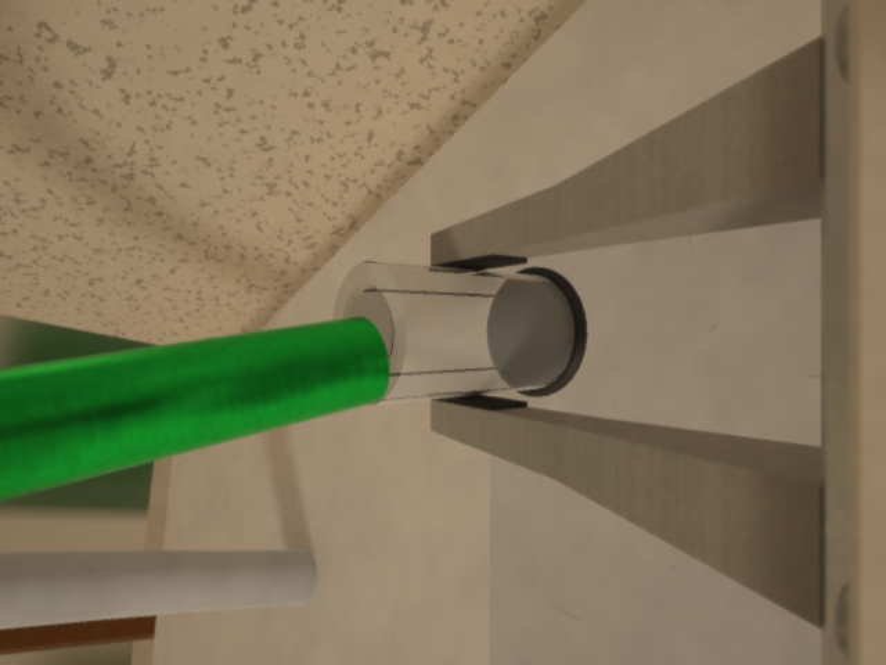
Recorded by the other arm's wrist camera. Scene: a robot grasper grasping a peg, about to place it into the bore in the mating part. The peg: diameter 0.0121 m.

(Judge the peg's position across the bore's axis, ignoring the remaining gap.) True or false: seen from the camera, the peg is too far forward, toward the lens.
True
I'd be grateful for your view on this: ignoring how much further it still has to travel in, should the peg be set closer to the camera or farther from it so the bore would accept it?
farther
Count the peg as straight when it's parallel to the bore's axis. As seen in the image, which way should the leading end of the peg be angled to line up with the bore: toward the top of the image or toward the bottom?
bottom
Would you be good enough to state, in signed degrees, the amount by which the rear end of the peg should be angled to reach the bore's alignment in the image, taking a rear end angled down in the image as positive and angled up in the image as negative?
-8°
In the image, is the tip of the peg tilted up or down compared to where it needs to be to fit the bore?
up
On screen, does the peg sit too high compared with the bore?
No
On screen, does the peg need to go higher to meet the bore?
Yes
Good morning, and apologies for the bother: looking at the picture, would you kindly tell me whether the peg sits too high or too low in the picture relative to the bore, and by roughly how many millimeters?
Too low, by 3.8 mm
